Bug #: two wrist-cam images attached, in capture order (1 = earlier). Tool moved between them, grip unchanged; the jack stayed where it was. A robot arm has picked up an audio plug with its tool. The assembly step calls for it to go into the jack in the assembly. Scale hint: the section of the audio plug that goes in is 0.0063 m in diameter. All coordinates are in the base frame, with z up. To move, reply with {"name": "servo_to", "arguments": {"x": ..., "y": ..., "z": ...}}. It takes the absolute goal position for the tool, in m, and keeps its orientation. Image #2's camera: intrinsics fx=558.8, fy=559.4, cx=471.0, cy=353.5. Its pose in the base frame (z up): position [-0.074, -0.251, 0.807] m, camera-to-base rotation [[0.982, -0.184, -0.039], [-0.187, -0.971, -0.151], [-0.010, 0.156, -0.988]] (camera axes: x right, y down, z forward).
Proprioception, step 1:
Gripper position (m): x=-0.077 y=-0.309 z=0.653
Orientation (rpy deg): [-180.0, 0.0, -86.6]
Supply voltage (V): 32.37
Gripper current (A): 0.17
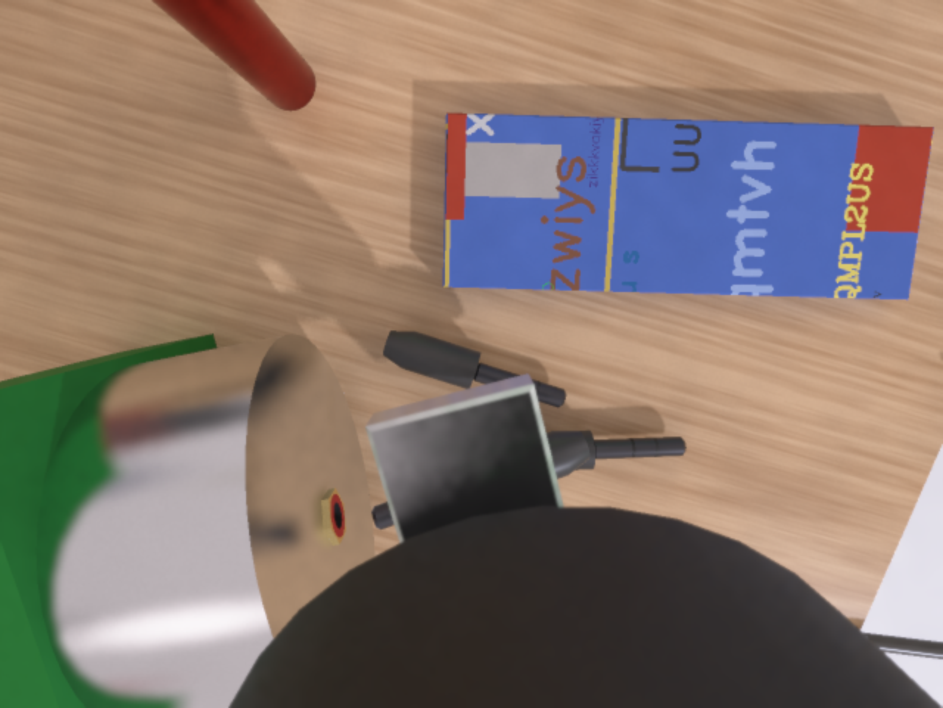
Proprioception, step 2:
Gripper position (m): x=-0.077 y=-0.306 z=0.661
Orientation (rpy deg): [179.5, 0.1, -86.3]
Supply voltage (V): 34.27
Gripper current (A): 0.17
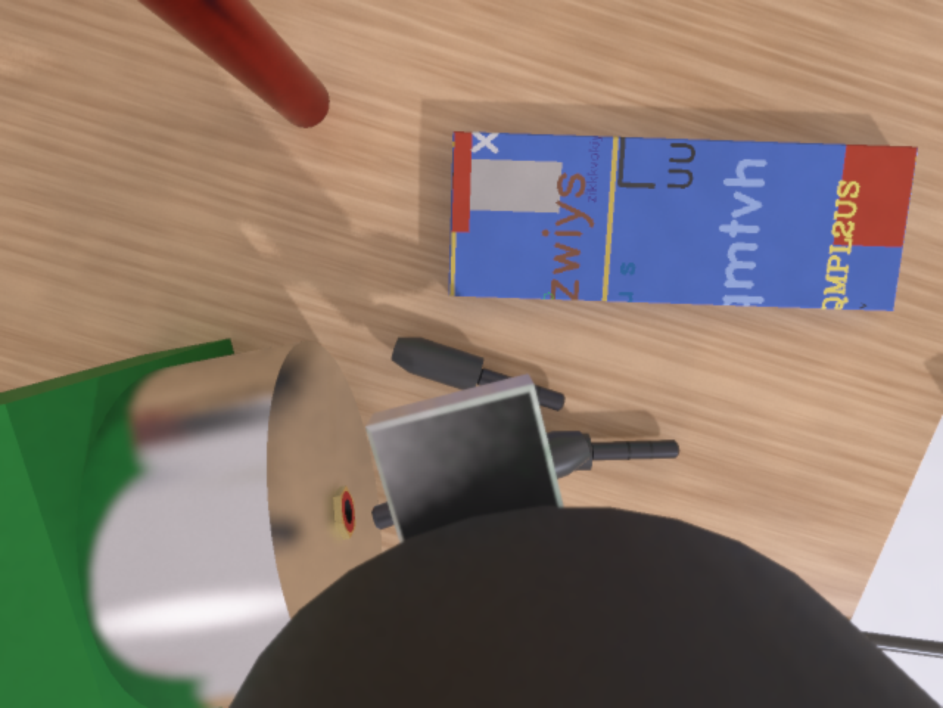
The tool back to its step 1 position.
{"name": "servo_to", "arguments": {"x": -0.077, "y": -0.309, "z": 0.653}}
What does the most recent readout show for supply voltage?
34.27 V
